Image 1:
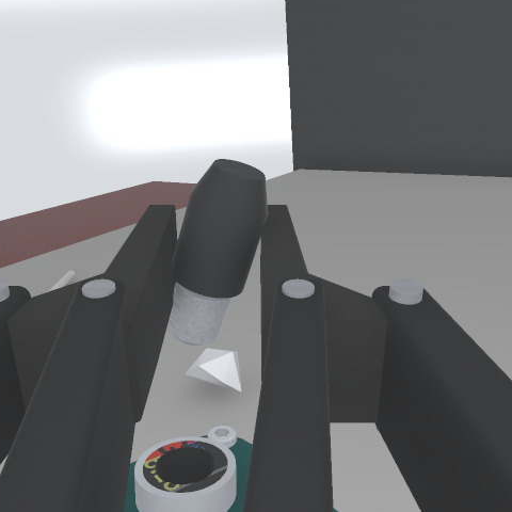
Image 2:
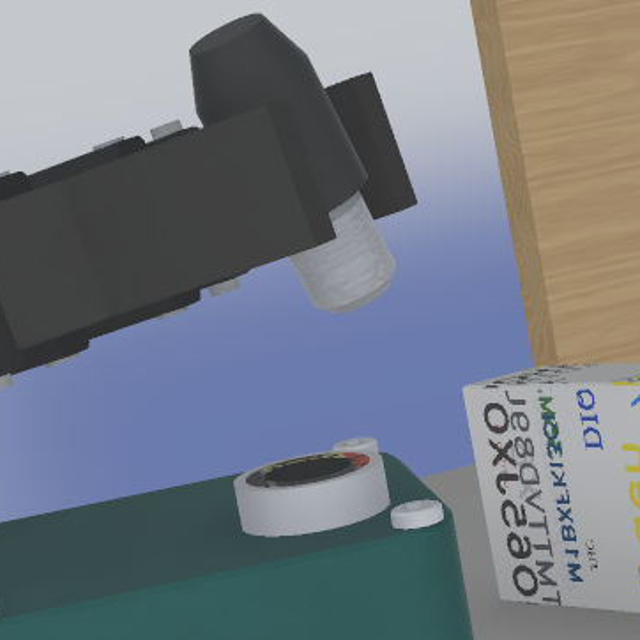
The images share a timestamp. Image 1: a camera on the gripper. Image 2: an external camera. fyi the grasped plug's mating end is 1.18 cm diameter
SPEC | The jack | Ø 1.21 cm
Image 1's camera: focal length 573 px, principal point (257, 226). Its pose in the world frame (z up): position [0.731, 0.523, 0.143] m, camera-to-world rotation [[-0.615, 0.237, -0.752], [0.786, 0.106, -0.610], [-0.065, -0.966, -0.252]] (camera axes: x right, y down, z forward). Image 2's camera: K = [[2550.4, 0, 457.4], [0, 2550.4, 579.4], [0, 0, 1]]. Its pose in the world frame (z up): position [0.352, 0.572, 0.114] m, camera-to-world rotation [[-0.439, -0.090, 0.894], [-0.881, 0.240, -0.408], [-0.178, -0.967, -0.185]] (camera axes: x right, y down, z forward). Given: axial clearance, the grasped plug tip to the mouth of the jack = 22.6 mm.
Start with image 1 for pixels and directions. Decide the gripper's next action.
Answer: Tilt the grasped plug's back end 15° left and 12° away from the camera, pivoting on its leading end. Move the grasped plug 2 mm left and 12 mm towards the camera. Then guide it straight in.
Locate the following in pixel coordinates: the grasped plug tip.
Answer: (190, 333)
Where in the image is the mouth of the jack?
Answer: (185, 464)
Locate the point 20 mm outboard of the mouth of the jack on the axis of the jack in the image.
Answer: (182, 371)
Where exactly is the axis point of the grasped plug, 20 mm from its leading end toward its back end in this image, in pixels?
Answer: (215, 251)
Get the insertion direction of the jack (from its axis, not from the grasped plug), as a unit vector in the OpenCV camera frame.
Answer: [0.00, 0.98, 0.20]
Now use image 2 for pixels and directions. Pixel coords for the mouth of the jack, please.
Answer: (307, 469)
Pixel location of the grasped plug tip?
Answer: (360, 296)
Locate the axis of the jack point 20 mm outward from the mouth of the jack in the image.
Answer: (280, 323)
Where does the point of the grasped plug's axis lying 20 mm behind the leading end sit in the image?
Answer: (291, 160)
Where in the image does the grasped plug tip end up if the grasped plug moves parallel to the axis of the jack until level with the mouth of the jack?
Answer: (390, 465)
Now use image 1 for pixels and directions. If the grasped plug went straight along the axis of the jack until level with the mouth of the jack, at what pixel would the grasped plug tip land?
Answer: (193, 430)
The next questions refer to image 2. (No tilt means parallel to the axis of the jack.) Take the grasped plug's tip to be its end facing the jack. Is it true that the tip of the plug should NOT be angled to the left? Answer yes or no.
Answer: no
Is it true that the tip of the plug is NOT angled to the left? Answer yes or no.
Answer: yes
